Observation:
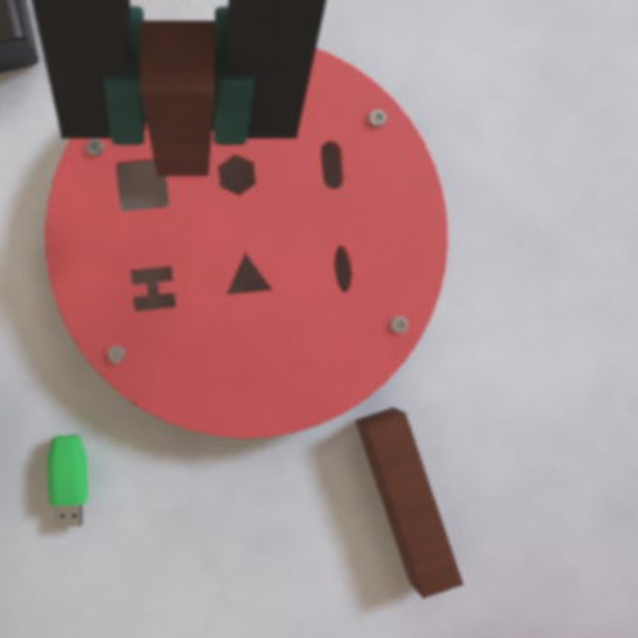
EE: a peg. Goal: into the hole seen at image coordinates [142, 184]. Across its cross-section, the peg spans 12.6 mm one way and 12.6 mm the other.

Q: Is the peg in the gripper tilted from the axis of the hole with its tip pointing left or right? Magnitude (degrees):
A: Right, 1°

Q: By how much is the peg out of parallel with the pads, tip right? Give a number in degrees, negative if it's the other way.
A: +1

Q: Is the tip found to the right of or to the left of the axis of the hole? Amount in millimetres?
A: Right, 11.3 mm

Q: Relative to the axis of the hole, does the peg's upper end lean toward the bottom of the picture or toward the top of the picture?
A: Up

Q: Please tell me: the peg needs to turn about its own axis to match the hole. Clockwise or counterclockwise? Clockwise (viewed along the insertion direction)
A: Counterclockwise

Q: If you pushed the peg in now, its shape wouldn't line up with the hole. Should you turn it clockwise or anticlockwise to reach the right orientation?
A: Turn it anticlockwise.

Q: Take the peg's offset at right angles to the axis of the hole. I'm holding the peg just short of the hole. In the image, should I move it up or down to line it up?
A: down

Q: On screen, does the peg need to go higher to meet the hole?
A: No
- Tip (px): [182, 150]
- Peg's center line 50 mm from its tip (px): [177, 61]
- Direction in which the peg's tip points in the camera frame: [0.02, 0.08, 1.00]

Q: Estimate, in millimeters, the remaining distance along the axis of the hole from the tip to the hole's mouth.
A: Hard to tell when looking along the axis: about 18 to 39 mm. A look from the side would help.
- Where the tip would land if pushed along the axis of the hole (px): [181, 176]
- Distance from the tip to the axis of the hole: 11.6 mm
